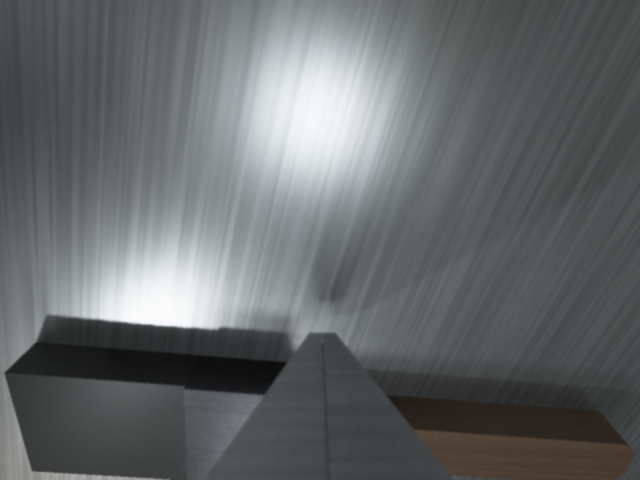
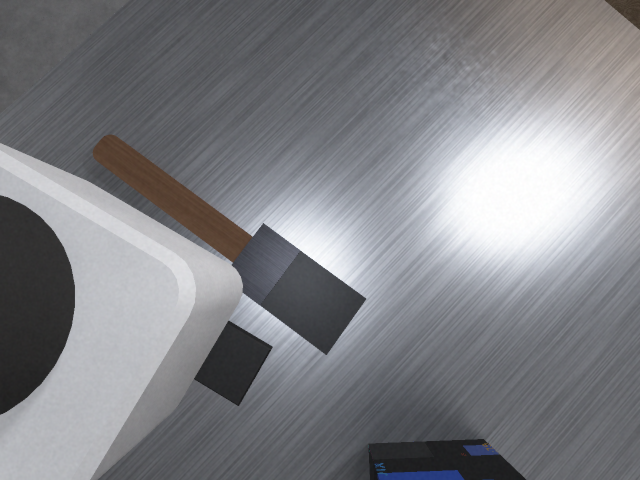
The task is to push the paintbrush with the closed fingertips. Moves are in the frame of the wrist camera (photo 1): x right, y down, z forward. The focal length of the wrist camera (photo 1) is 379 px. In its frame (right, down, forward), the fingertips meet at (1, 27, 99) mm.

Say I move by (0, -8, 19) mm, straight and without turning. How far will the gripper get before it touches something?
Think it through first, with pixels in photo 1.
Path of the gripper's tip: (321, 342) to (320, 298)
Height above the table: 8 mm to -13 mm
After 9 mm, a finger hits the table at (321, 313).
Answer: About 9 mm

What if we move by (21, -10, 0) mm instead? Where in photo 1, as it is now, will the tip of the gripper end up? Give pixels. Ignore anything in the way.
(401, 302)
